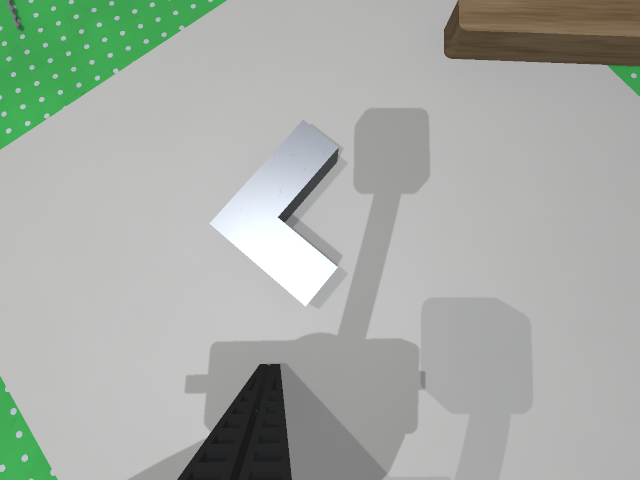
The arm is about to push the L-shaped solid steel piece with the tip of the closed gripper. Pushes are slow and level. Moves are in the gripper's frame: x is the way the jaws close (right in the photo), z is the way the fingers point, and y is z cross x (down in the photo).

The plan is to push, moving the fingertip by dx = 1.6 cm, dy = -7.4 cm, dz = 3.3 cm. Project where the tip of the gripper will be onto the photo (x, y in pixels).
[297, 228]

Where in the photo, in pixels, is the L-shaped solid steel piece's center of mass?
[283, 214]

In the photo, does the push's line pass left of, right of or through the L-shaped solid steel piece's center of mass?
Right of it

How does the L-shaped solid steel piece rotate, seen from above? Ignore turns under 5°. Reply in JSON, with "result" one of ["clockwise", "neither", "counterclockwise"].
{"result": "counterclockwise"}
